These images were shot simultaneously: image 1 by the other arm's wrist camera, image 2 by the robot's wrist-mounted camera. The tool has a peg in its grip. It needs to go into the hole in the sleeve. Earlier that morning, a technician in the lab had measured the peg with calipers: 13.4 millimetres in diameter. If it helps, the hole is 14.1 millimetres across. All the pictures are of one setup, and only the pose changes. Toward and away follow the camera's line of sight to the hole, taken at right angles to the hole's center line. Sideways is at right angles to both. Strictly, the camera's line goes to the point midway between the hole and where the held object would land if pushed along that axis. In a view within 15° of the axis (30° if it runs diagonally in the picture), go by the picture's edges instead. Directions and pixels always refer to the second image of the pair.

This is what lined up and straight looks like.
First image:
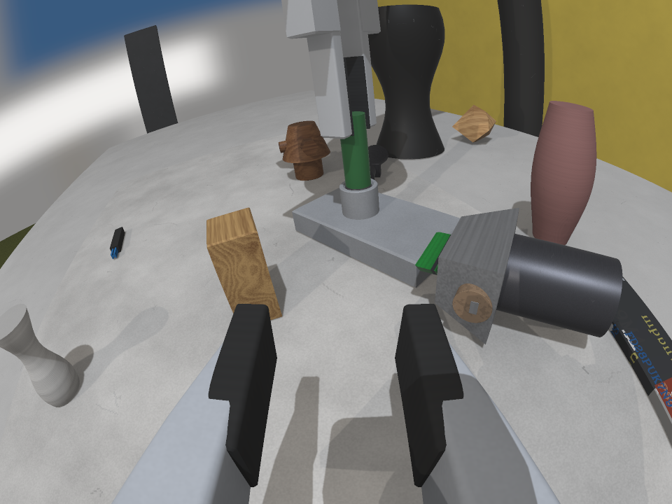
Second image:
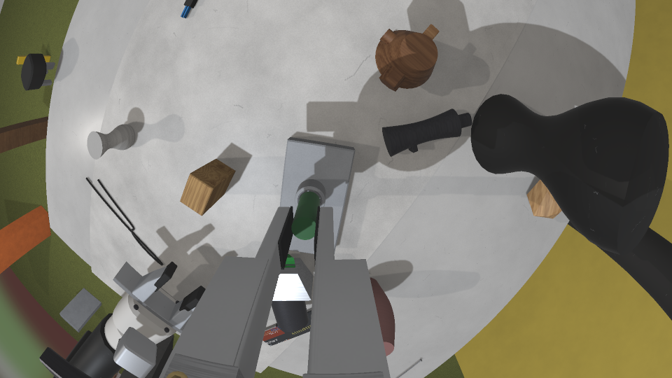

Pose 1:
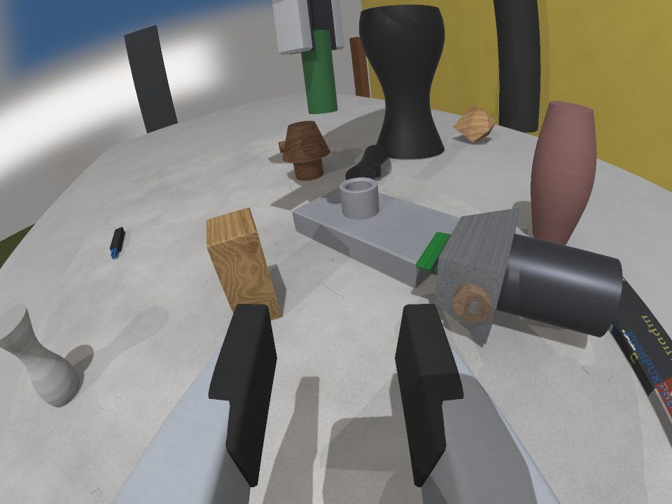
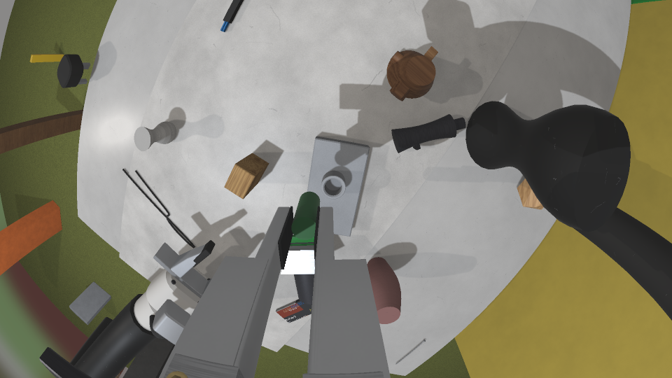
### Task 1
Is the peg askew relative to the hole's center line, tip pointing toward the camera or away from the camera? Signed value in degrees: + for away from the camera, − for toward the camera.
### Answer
1
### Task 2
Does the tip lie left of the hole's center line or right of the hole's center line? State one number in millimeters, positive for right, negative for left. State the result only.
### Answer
-14.9
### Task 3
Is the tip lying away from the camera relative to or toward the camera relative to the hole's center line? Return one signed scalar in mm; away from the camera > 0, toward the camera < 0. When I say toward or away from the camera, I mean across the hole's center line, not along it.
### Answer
-2.6
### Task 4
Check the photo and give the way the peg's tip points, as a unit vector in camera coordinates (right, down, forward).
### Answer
[-0.02, -0.33, 0.94]

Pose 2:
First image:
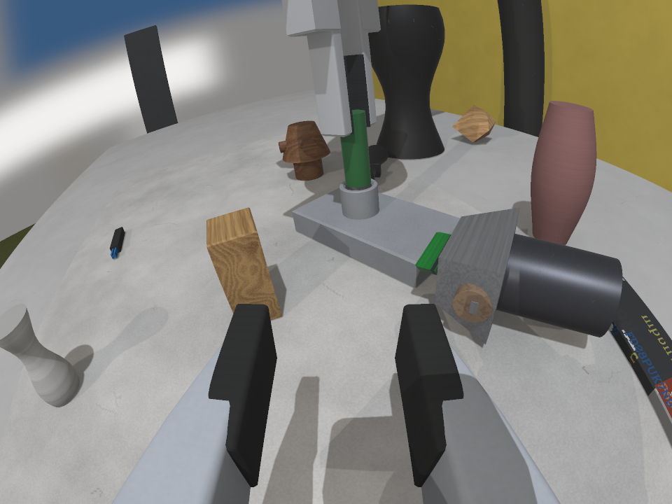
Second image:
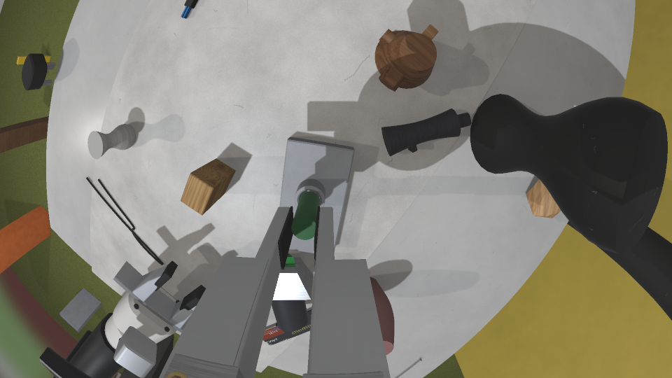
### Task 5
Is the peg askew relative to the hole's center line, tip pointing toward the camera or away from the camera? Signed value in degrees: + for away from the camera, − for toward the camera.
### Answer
0
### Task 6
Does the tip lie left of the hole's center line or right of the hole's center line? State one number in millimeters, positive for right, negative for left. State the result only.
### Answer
0.2
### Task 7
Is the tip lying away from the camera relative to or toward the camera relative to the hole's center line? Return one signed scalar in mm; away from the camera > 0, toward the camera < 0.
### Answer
-0.1
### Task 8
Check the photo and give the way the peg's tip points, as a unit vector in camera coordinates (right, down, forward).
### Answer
[-0.02, -0.33, 0.94]

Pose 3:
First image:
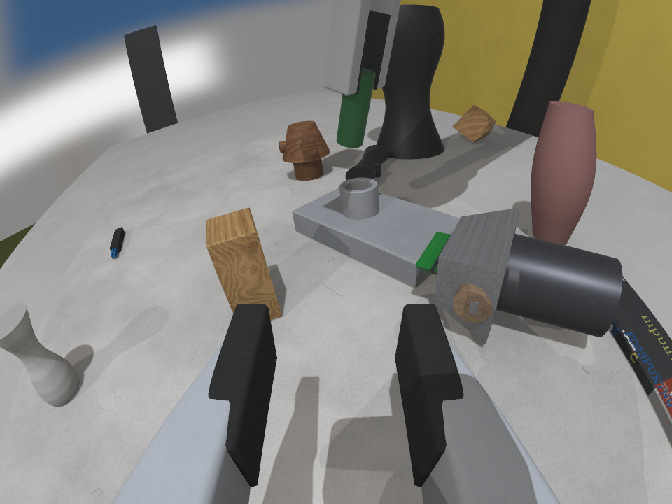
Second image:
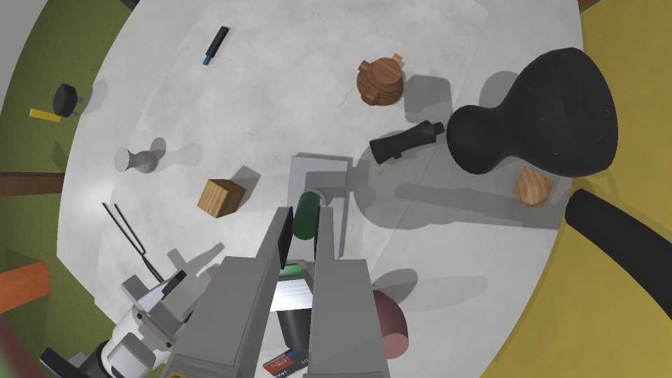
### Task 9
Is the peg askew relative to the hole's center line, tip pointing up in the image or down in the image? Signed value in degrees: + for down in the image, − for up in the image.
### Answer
-18
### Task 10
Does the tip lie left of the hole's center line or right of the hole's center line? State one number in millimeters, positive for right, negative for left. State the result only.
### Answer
-0.4
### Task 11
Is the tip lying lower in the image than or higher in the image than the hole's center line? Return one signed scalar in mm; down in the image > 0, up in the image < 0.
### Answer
-2.5
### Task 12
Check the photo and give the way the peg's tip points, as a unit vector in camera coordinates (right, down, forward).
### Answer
[-0.02, -0.33, 0.94]

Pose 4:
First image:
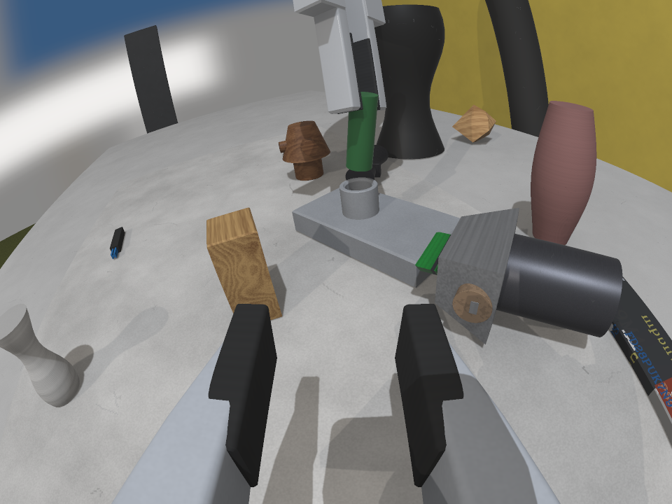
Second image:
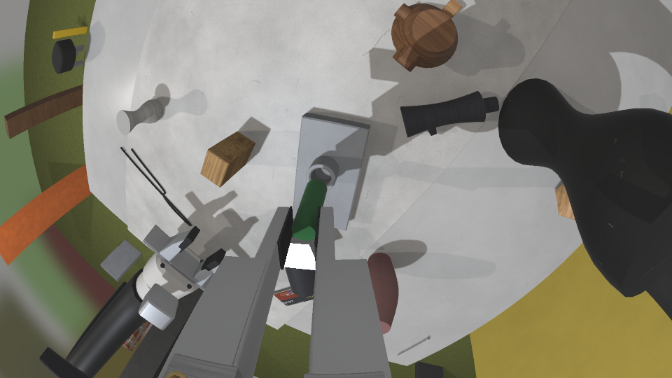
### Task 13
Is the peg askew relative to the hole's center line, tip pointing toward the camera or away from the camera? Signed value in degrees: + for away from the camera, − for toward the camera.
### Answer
-8
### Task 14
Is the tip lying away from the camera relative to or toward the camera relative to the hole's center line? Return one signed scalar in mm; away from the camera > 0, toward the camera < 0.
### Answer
1.6
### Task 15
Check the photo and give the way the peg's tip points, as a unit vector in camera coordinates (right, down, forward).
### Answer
[0.13, -0.62, 0.77]
